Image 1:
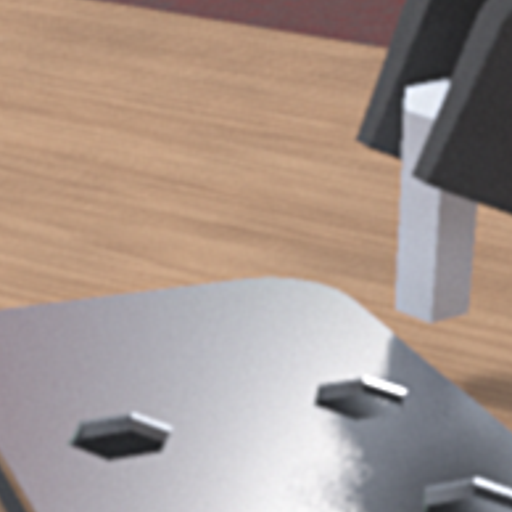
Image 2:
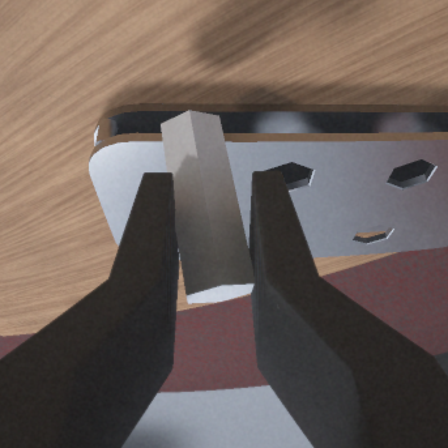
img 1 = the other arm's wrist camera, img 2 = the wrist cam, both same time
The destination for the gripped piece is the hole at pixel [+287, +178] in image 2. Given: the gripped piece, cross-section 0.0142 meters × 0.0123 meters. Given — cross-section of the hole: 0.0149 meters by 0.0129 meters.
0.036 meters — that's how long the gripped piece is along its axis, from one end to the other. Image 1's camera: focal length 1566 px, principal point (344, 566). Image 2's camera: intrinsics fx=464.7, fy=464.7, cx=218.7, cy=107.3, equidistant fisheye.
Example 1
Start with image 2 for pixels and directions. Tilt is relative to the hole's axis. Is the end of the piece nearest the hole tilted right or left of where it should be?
left

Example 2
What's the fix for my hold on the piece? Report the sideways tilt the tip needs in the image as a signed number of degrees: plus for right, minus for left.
9.1°

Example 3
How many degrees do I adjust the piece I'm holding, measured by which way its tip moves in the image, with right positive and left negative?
9.1°

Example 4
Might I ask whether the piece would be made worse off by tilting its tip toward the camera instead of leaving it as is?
Yes

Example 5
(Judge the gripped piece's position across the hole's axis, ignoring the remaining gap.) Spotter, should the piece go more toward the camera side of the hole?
No

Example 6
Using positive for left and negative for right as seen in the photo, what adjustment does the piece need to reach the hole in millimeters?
-22.2 mm

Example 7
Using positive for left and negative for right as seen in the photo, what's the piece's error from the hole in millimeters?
+22.2 mm
